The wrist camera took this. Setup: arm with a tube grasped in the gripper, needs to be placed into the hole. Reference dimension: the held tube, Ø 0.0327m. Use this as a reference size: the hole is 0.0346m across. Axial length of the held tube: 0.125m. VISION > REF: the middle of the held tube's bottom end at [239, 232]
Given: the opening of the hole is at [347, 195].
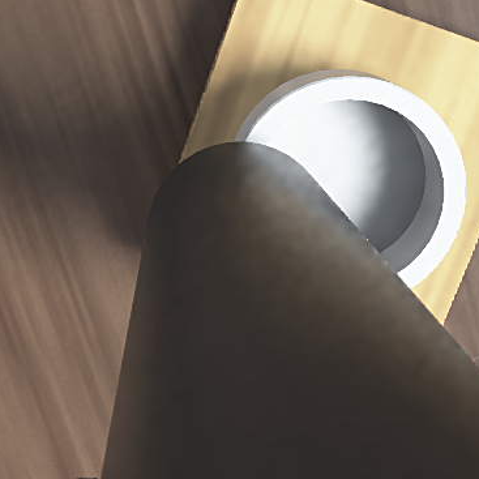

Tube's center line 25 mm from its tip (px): [249, 269]
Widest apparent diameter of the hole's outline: 194 px
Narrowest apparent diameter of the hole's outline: 186 px
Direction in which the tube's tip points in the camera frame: [-0.03, -0.15, 0.99]
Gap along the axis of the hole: 2 mm
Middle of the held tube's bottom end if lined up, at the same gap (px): [349, 198]
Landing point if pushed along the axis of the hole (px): [238, 229]
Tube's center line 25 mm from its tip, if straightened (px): [244, 275]
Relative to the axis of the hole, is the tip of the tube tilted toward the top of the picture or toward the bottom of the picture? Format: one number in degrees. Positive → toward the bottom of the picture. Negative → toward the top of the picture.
2.3
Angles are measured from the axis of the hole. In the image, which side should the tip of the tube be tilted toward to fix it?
Right
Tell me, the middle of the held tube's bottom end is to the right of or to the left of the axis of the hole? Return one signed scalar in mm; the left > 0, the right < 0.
19
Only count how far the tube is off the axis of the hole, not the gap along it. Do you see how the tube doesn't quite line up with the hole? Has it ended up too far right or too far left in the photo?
It's ended up too far left.
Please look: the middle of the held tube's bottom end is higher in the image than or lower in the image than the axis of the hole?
Lower
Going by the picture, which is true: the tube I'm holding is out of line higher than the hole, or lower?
lower
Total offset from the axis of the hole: 20 mm
